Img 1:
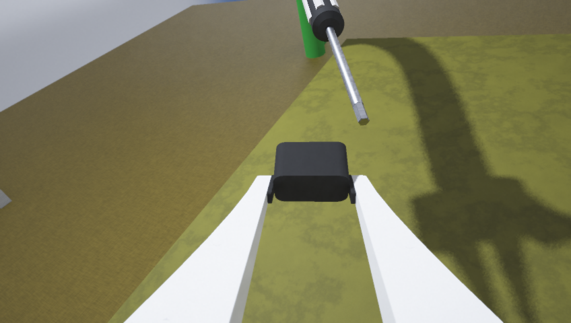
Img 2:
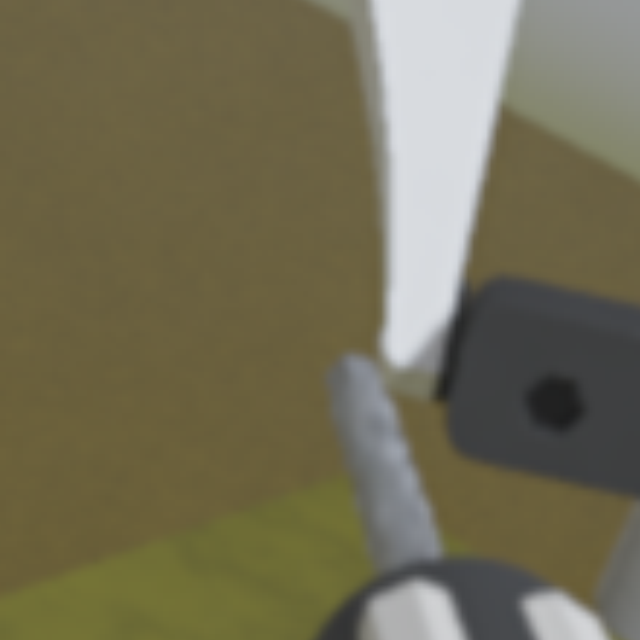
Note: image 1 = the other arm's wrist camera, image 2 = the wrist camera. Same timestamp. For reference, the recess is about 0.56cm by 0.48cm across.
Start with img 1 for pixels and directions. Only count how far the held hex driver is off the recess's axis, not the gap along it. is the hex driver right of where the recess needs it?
yes
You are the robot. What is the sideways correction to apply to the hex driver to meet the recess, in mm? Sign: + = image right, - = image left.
-17.7 mm
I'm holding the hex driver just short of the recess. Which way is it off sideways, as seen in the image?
Right.
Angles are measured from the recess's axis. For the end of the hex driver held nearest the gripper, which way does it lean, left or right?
left
